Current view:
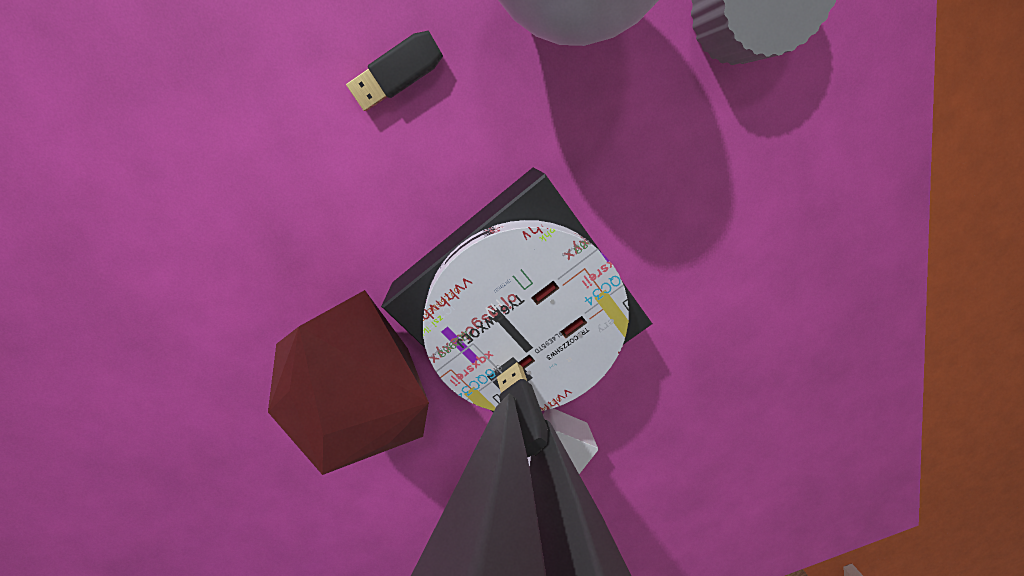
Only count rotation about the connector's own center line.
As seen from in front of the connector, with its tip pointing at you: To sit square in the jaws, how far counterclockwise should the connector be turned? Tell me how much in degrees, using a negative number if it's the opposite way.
-12

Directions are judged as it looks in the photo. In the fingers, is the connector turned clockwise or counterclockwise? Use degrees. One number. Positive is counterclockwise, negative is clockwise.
-12
